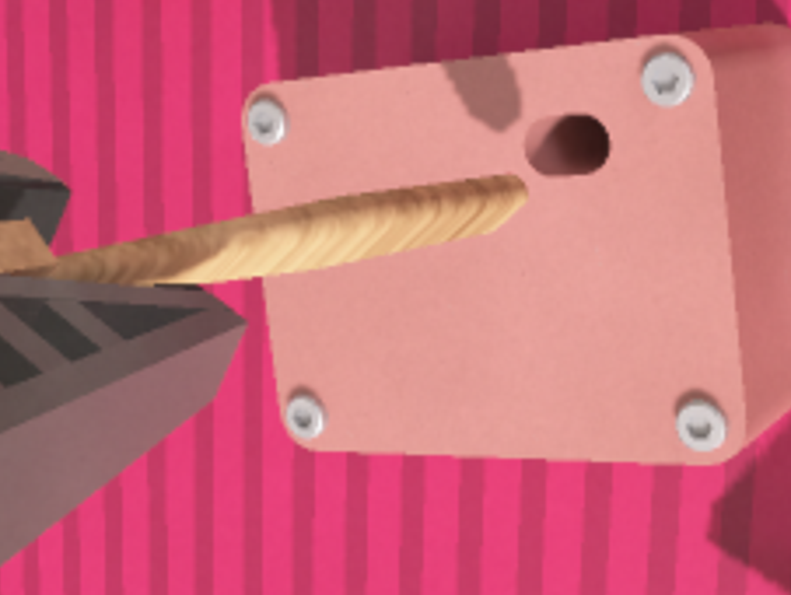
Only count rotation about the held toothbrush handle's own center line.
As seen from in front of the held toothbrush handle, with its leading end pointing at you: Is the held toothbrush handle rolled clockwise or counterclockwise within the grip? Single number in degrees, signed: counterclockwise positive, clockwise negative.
23

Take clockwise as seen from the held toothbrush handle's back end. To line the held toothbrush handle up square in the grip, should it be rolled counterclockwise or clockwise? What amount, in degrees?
Counterclockwise, 23 degrees

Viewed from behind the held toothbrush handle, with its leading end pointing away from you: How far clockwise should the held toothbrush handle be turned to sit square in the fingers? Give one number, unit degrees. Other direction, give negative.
-23

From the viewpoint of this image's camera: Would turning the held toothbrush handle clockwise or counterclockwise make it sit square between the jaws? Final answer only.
Counterclockwise

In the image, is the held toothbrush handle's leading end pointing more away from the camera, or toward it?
Away
